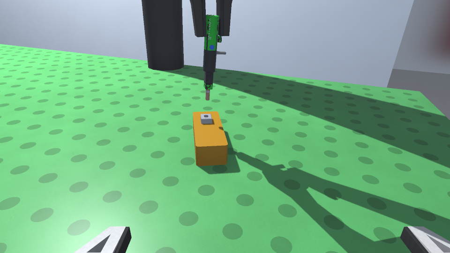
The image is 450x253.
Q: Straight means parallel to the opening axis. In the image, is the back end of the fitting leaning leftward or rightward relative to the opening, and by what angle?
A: Rightward, 3°
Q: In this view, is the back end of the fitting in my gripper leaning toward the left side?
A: No
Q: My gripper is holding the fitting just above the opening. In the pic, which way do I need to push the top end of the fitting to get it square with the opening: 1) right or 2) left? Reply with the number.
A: 2
